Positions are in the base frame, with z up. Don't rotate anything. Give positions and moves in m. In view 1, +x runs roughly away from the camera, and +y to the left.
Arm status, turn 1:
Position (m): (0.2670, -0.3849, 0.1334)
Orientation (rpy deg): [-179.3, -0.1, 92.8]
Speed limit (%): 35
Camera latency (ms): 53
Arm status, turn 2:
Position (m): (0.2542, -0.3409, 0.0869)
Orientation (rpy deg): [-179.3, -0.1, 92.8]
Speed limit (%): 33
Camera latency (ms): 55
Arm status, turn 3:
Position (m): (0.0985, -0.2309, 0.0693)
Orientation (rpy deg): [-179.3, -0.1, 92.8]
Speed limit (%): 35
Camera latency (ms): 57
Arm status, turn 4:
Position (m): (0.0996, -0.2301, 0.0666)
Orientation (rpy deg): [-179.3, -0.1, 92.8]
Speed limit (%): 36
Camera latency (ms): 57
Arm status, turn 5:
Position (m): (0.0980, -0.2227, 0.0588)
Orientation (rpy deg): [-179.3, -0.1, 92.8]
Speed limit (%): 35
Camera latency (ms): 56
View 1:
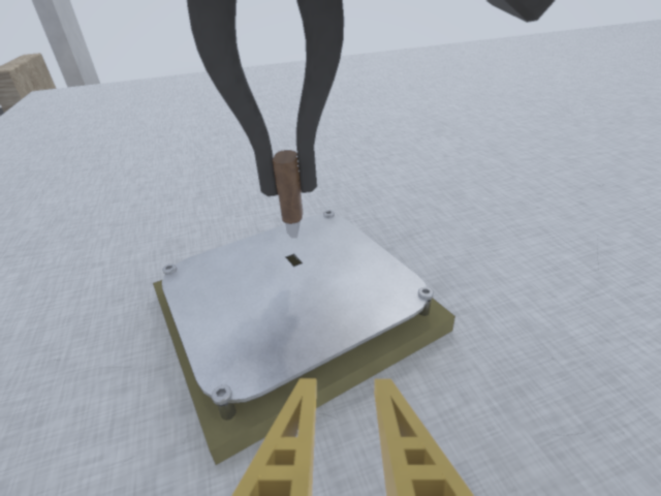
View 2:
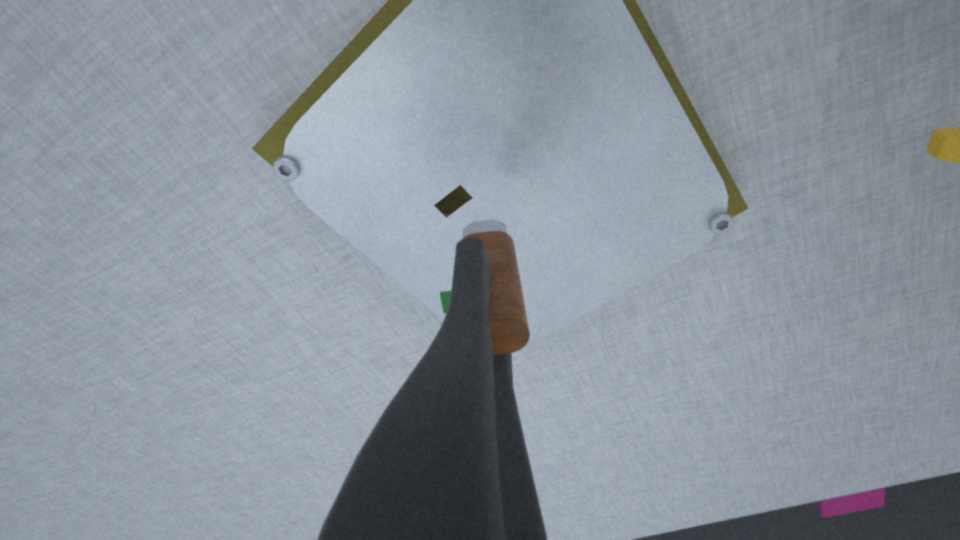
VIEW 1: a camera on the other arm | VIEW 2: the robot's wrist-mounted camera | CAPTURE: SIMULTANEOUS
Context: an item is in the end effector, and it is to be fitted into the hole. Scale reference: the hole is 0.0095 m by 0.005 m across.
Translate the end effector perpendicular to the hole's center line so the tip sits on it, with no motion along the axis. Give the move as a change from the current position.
(0.0090, 0.0026, 0.0000)
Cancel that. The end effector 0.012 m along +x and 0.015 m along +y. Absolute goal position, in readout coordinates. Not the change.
(0.1100, -0.2077, 0.0588)
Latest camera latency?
56 ms
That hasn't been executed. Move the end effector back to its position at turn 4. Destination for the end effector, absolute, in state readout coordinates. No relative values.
(0.0996, -0.2301, 0.0666)
